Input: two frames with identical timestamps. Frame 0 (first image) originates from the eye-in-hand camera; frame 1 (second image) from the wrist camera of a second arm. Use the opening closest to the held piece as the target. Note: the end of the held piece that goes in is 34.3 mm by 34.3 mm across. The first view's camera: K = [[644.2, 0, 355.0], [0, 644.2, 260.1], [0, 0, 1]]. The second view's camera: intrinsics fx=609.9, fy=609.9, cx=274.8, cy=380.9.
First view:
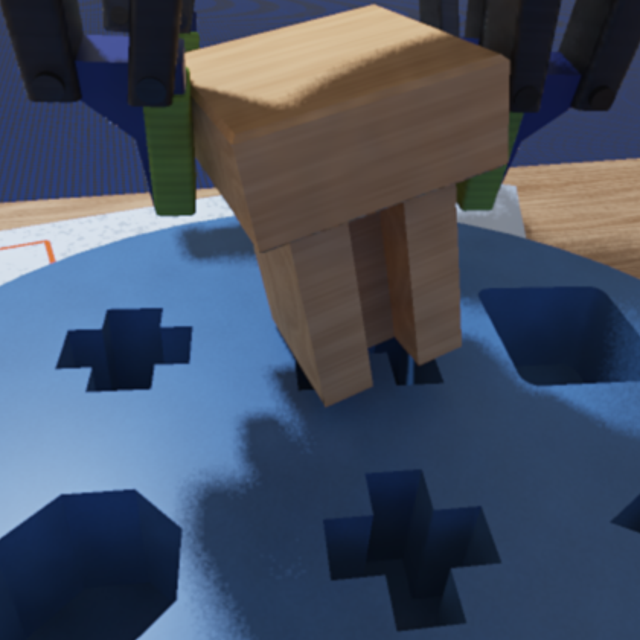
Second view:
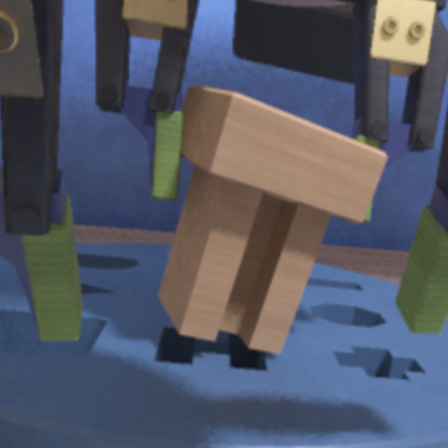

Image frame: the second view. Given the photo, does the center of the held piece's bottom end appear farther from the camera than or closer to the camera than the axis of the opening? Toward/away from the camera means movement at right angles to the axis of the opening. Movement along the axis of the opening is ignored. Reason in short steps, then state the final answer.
The second view: tip at [217, 324], opening at [212, 347]
The first view: tip at [362, 331], opening at [360, 338]
Let g be the gap along the axis, d the offset away from the second view's camera, and s the offset to the right in the second view
s ≈ 1.0 mm
In the second view it looks 7.9 mm out along the axis: 0.94 g + 0.33 d = 7.9
In the first view it looks 1.5 mm out along the axis: 0.77 g - 0.63 d - 0.14 s = 1.5
Solving: g = 6.5 mm, d = 5.4 mm
Answer: farther
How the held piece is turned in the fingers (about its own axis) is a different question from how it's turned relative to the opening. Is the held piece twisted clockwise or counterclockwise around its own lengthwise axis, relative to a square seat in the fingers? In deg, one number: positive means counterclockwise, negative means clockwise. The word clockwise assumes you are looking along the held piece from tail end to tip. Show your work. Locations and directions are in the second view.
Across its tip, its midline runs from [168, 313] to [263, 333]
Square in the fingers, that would run from [166, 309] to [265, 338]
So it's rolled about 15° counterclockwise
Answer: 15
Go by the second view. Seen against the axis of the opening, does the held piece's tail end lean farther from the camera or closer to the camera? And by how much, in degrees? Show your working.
If it were straight, the held piece would be seen about 73° from end-on
It's seen about 74° from end-on
Its tail end leans 74 - 73 = 1° farther from the camera, so its tip points closer to the camera
Answer: 1 degree farther
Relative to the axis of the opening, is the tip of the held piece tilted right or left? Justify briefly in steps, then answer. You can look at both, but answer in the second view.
Tip at [217, 324]
50 mm back along its center line: [265, 174]
If it were straight, that would be at [231, 166]
The difference has a component of 34.8 px right
At about 3.29 px/mm, that's 34.8 / 3.29 = 10.6 mm
Its tail end leans asin(10.6 / 50) = 12° that way, so its tip points left
Answer: left
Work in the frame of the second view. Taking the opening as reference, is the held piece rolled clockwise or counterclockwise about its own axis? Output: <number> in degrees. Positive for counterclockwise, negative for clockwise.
17
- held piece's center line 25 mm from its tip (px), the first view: [348, 246]
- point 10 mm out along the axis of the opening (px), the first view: [364, 306]
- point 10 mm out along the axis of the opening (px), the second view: [214, 318]
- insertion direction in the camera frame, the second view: [-0.12, 0.92, 0.37]
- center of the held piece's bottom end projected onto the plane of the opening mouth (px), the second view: [215, 342]
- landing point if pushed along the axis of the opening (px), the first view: [359, 352]
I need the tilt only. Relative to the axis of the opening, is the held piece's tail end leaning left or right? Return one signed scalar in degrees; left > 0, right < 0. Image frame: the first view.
12
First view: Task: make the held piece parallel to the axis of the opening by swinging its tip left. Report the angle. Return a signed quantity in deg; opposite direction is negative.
12
